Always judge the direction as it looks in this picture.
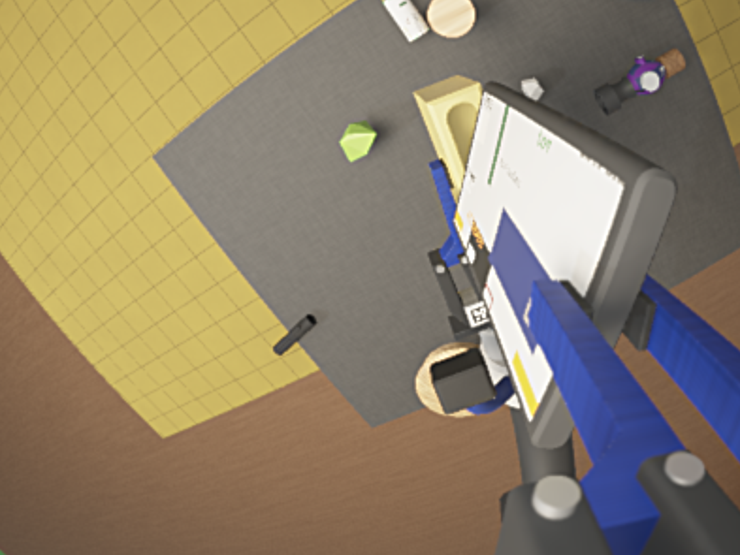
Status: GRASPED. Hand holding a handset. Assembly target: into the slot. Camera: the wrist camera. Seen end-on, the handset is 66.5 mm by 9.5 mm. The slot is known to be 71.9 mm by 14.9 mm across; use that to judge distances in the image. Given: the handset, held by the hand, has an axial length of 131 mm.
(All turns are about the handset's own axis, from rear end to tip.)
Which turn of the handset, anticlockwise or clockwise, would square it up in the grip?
Anticlockwise
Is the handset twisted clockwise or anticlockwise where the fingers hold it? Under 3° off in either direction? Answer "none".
Clockwise
